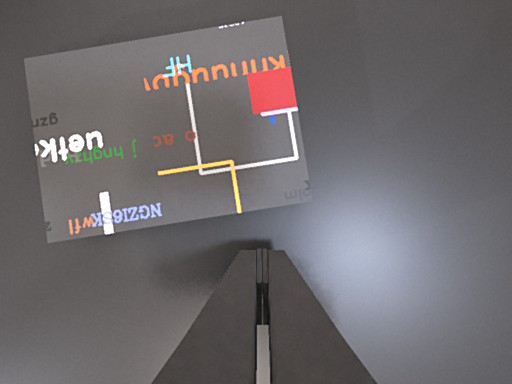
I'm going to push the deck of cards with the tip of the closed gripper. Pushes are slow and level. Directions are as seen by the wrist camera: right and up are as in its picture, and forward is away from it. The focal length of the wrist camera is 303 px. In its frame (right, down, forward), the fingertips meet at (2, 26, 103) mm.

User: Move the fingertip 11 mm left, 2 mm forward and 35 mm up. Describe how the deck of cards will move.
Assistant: It slides, and turns counterclockwise by about 15° (seen from above).

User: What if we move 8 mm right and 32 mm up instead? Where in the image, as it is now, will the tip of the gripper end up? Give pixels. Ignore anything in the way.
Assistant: (284, 175)

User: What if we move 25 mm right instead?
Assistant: (334, 268)

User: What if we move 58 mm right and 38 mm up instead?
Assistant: (431, 155)
